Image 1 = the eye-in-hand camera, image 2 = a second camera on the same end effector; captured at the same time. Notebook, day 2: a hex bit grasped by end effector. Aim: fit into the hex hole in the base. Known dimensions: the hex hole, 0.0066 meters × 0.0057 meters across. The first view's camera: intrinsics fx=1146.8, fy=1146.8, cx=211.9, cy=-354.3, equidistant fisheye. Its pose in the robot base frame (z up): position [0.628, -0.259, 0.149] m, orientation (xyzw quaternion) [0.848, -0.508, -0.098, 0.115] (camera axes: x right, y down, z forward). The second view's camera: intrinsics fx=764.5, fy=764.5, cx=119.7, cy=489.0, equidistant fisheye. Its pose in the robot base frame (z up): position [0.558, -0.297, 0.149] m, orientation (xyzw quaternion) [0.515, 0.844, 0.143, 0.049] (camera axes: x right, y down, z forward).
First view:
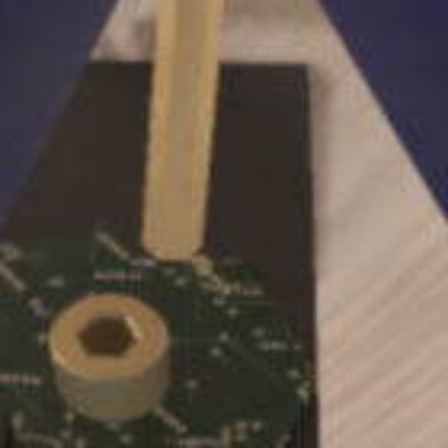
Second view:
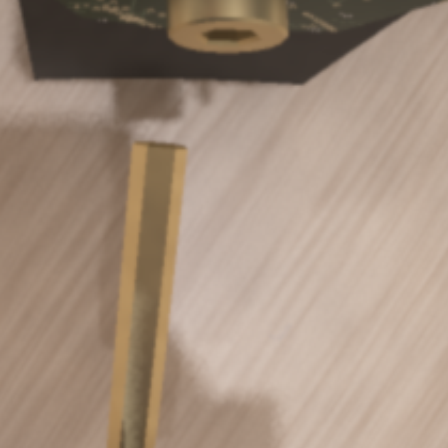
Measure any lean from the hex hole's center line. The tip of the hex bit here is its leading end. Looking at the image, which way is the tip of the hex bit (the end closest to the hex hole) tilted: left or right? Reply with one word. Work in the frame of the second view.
right
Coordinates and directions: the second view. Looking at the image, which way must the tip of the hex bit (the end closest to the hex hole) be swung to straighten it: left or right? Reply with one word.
left
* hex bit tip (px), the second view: (160, 142)
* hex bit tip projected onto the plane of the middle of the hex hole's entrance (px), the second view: (158, 43)
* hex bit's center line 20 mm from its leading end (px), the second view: (144, 310)
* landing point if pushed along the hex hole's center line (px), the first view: (175, 315)
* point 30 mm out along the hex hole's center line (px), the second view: (232, 302)
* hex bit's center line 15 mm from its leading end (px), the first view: (181, 130)
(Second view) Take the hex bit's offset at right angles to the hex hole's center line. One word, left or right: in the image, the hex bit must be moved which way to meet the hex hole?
right
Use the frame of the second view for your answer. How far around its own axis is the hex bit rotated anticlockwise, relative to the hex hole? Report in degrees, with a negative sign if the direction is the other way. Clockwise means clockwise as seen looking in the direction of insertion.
3
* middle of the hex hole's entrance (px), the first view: (107, 334)
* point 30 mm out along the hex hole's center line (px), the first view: (85, 144)
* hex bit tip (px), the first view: (171, 248)
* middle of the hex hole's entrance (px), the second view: (228, 37)
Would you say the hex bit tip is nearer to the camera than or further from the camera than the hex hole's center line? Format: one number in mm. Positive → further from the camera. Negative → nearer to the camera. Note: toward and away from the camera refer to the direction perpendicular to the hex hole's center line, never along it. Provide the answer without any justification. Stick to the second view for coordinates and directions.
2.1
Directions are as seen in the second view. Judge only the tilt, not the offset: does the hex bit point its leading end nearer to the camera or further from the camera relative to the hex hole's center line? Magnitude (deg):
12 degrees nearer
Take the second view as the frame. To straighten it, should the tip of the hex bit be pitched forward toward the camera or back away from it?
The tip should be pitched back away from the camera.
